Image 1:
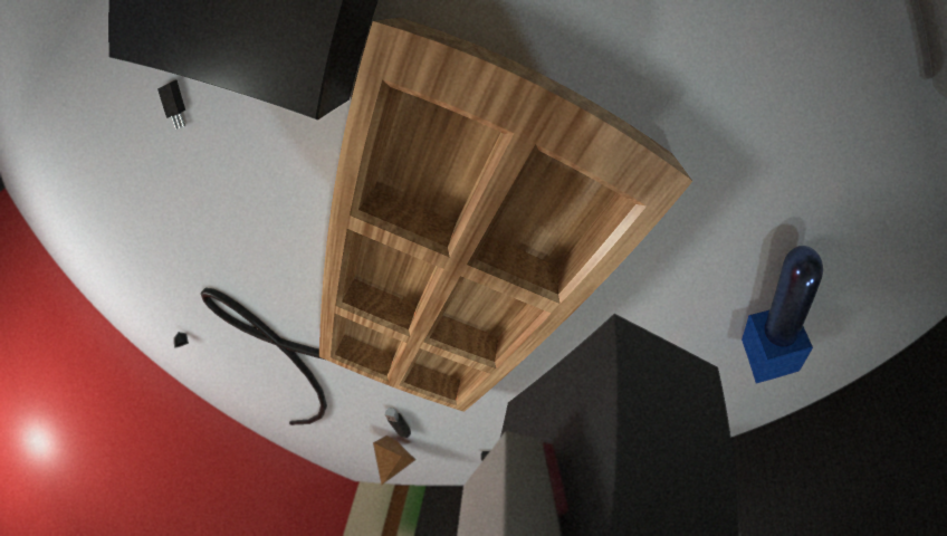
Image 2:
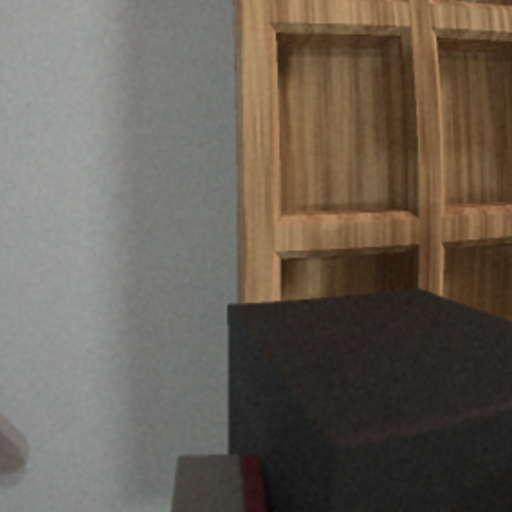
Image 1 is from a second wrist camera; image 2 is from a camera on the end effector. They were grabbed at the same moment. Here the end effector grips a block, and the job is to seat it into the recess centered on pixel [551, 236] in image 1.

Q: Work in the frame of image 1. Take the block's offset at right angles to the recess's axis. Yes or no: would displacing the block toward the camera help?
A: Yes

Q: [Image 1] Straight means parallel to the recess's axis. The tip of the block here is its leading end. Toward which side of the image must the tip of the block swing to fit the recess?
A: Left

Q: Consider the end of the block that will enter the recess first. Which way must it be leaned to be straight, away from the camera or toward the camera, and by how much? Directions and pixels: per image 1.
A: Toward the camera, 3°

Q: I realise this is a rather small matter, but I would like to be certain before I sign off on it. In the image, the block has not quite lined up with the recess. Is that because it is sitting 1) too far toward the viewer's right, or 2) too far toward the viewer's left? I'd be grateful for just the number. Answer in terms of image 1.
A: 1

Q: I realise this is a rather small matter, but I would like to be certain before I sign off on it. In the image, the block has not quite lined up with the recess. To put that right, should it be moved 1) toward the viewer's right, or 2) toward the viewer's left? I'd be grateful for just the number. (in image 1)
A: 2

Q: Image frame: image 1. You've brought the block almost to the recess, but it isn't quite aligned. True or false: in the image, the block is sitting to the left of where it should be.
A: False
